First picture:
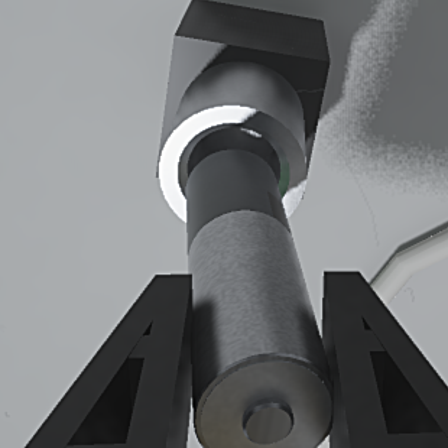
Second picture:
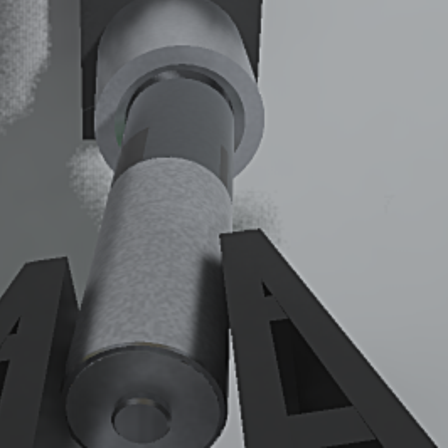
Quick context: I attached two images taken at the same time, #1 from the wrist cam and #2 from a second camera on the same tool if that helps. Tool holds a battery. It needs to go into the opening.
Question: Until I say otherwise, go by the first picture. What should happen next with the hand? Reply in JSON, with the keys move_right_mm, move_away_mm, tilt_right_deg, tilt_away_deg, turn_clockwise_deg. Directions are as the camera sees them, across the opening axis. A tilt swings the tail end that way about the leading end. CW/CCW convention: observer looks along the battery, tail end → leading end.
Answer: {"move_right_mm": -0.1, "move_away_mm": -1.4, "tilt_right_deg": -7, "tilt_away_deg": 2, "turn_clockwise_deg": 0}
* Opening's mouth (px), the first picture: (233, 174)
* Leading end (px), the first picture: (231, 190)
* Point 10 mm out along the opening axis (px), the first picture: (229, 204)
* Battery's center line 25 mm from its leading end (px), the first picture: (245, 277)
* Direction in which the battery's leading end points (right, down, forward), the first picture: [-0.17, -0.34, 0.93]
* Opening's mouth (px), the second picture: (180, 124)
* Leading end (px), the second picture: (181, 124)
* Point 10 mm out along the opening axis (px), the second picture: (185, 159)
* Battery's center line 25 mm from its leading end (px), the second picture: (166, 235)
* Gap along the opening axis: 3 mm
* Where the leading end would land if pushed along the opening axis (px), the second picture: (179, 115)
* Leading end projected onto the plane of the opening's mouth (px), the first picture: (232, 182)
